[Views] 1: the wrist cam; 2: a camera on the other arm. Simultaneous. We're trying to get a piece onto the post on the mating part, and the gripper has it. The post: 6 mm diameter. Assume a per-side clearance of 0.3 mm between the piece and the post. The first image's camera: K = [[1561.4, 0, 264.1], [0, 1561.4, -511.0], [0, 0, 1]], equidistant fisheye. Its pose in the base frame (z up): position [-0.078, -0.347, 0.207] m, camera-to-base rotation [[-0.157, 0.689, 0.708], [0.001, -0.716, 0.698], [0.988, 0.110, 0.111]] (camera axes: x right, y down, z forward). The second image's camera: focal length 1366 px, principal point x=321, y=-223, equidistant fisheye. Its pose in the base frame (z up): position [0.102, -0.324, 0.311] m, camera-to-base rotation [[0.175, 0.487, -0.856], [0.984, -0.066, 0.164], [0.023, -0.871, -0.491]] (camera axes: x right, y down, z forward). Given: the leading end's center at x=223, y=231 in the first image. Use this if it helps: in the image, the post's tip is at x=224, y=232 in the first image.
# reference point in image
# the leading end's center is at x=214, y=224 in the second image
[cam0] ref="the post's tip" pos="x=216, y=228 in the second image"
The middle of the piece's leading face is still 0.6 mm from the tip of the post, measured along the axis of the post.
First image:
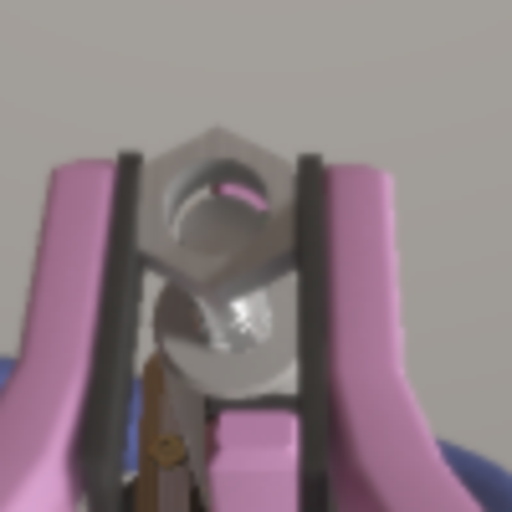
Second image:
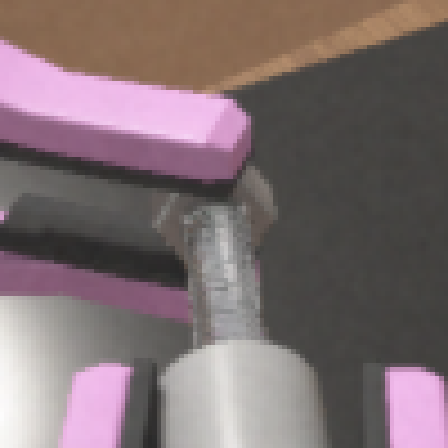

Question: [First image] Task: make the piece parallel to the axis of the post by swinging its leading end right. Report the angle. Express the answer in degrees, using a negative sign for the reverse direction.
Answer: -3

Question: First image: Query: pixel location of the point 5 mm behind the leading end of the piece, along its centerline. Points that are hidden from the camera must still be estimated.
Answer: x=216, y=206

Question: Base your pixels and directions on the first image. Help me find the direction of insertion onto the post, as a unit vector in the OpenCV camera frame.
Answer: [0.01, 0.73, 0.68]

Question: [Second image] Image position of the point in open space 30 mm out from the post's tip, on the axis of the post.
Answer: x=198, y=55

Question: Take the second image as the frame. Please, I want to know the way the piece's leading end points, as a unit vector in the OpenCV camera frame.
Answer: [0.15, 0.29, -0.95]

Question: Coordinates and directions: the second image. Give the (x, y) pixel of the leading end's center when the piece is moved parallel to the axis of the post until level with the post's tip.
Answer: x=215, y=228

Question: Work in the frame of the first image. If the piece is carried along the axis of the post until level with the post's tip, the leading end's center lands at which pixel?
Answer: x=223, y=234
